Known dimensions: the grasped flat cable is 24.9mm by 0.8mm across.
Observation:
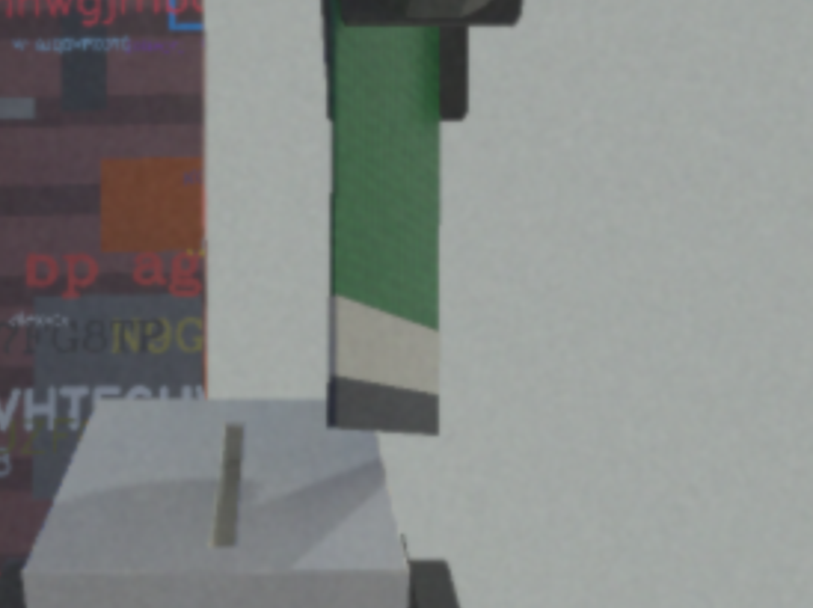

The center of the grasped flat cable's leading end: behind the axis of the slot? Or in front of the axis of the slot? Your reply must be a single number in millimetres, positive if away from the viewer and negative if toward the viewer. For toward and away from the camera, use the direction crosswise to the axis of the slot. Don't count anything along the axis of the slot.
-0.3
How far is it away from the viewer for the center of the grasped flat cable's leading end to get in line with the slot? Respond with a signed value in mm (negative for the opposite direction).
0.3
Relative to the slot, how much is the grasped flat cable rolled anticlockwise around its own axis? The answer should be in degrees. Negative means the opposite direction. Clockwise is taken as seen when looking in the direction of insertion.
-27
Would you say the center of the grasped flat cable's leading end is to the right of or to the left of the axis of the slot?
right
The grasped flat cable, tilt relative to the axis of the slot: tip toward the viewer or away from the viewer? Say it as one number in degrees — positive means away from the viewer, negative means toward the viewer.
-24
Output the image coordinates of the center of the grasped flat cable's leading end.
(389, 432)
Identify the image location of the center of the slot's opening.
(229, 477)
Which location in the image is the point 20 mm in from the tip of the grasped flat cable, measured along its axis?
(391, 198)
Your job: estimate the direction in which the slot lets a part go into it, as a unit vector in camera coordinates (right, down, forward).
[0.00, 0.89, 0.46]
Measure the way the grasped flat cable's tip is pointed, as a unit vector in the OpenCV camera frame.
[0.00, 1.00, 0.06]
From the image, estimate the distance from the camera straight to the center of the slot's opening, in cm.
9.4 cm
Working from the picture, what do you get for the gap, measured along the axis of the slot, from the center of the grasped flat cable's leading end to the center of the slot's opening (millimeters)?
4.6
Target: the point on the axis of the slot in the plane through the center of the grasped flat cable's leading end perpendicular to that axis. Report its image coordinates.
(228, 429)
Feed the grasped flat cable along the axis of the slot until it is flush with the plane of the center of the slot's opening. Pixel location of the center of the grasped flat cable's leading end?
(387, 480)
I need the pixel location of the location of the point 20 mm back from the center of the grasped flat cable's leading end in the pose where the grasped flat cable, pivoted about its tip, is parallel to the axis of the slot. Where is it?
(402, 195)
